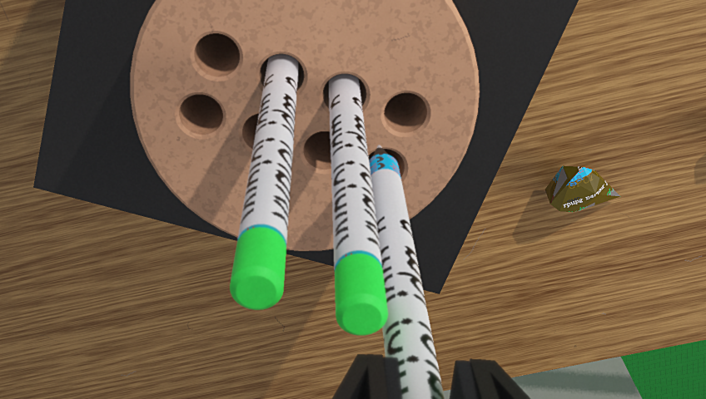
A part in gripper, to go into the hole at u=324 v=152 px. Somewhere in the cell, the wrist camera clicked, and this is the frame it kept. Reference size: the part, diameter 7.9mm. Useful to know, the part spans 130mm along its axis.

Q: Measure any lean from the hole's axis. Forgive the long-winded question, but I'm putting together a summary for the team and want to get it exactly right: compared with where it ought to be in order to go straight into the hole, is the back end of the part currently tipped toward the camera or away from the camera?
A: Toward
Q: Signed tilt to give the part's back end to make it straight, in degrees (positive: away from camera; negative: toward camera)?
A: +3°
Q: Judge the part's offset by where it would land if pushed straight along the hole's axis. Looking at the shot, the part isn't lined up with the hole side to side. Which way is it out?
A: Right
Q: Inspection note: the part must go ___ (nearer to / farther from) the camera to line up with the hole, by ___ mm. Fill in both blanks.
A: Farther from, 0.9 mm
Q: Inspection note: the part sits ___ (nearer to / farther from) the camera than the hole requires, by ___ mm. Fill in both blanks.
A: Nearer to, 0.9 mm
